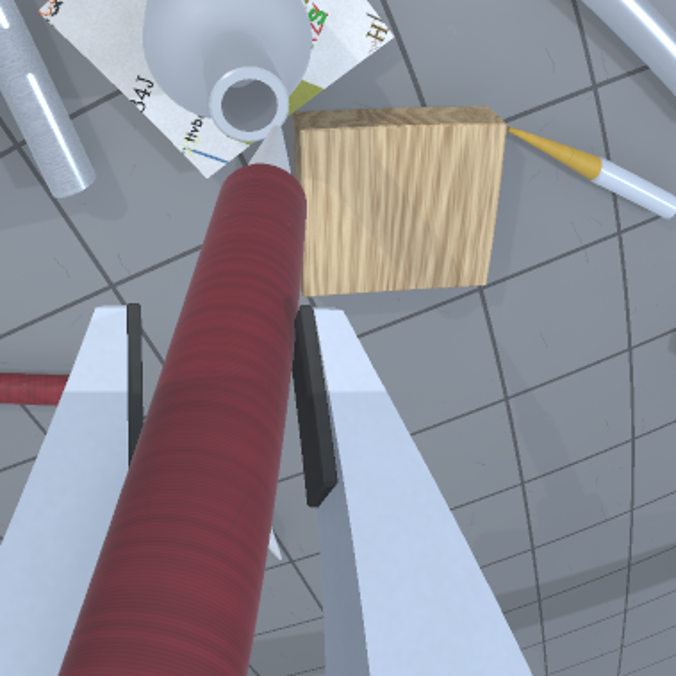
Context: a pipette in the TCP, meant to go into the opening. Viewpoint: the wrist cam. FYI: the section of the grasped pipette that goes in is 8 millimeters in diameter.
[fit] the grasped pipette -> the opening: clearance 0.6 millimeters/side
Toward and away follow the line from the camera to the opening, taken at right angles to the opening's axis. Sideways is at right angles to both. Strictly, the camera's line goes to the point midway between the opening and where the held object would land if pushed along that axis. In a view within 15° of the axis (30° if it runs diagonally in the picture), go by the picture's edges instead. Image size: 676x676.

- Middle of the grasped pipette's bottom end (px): (276, 130)
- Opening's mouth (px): (249, 105)
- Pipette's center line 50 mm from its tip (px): (239, 319)
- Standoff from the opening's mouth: 10.6 mm

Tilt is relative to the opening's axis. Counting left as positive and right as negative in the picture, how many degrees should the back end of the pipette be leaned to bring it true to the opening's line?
-11°

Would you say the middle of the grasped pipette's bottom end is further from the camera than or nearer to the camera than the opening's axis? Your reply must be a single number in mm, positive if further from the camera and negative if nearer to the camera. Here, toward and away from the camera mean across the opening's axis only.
1.3

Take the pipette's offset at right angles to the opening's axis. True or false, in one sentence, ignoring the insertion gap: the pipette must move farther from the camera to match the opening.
False, it must not move farther from the camera.
